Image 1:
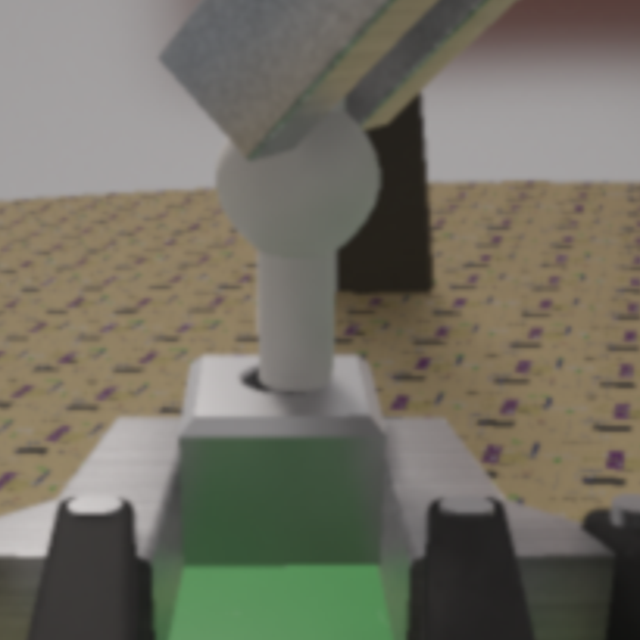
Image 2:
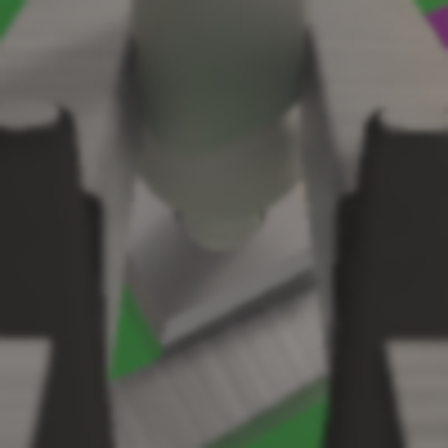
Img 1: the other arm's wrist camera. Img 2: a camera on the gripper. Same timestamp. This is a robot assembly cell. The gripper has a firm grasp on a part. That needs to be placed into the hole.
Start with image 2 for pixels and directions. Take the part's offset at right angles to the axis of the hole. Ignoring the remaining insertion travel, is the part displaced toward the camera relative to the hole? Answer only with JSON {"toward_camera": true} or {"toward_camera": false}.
{"toward_camera": true}
